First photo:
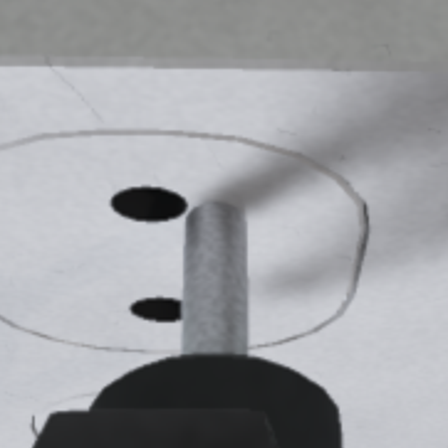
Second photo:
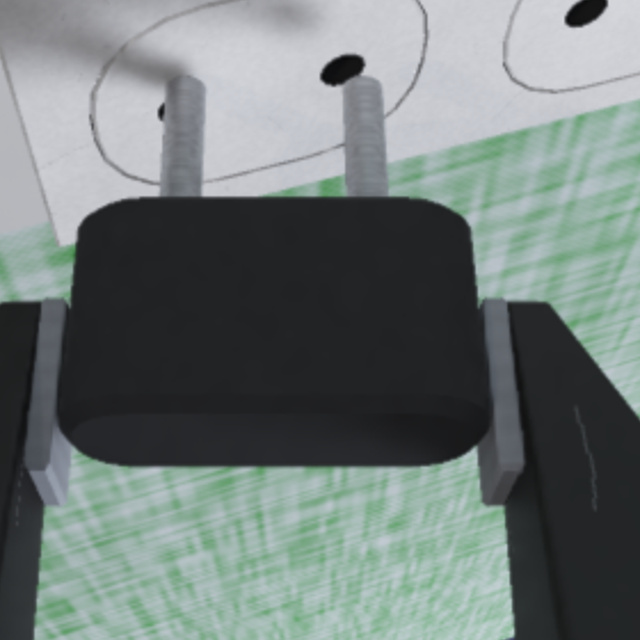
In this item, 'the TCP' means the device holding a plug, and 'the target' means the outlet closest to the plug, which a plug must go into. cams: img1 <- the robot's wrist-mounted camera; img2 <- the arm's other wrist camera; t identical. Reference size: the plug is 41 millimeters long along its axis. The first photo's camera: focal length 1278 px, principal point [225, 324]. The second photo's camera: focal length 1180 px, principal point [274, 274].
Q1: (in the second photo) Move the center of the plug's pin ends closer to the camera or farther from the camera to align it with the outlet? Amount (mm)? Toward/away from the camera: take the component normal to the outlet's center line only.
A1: 4.5 mm farther

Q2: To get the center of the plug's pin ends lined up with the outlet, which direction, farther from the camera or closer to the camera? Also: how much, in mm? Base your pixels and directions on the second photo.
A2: 4.5 mm farther

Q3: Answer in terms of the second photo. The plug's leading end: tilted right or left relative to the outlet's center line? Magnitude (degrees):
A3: 16.4° right

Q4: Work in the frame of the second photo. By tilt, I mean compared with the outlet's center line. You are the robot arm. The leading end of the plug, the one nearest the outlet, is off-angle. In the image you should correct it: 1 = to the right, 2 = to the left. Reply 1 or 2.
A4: 2

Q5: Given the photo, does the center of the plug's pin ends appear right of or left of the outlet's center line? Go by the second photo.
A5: right

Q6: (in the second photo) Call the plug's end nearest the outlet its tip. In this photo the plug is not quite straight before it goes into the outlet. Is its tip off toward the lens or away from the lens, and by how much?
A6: Away from the lens, 5.1°

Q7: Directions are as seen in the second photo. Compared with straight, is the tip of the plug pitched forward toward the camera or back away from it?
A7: The tip is pitched back away from the camera.
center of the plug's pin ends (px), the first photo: [216, 305]
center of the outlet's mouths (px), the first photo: [156, 262]
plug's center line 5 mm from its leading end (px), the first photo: [216, 357]
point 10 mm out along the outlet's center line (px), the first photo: [150, 384]
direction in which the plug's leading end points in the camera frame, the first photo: [0.00, -0.77, 0.63]
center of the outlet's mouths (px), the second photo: [262, 89]
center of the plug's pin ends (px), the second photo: [274, 85]
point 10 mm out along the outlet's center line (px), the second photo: [289, 159]
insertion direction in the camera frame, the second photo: [-0.29, -0.83, 0.47]
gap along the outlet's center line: 3.4 mm
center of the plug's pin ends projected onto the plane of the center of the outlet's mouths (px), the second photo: [264, 61]
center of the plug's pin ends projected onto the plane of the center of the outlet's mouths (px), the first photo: [217, 264]
